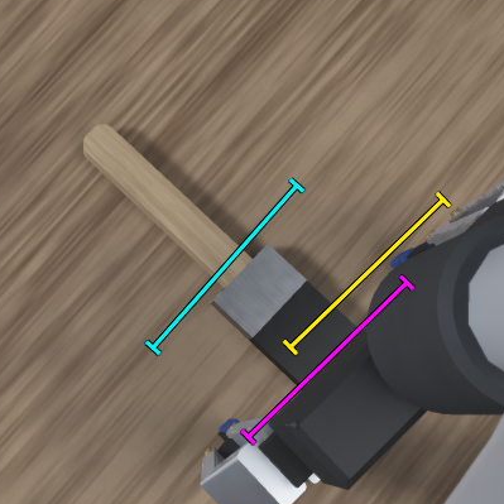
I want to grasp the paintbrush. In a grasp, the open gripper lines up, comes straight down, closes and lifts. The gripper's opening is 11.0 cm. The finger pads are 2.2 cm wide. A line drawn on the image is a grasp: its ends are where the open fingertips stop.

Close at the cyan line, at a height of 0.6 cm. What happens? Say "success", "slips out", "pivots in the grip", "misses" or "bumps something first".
success
